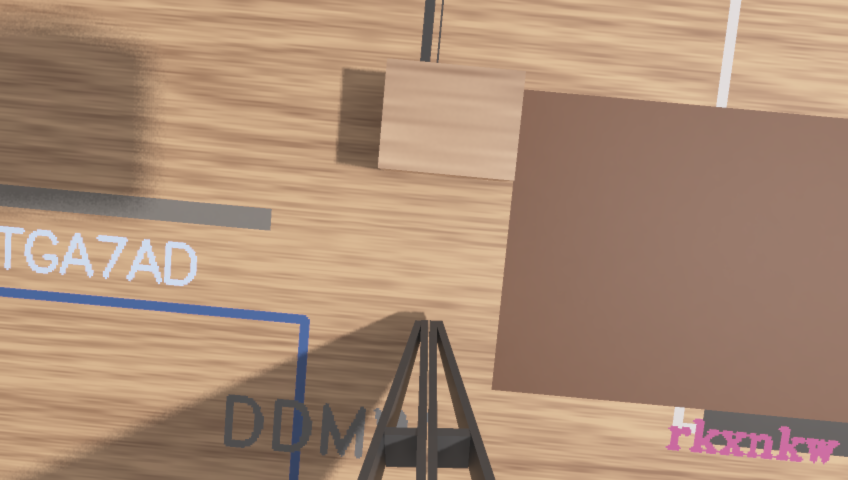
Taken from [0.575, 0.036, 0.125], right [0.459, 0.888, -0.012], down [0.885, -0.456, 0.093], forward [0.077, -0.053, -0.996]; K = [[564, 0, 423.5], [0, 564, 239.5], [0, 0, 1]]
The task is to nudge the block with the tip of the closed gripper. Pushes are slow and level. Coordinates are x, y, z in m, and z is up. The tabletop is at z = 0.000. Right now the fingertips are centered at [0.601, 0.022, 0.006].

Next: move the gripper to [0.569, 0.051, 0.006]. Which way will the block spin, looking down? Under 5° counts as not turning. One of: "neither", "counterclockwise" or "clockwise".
counterclockwise
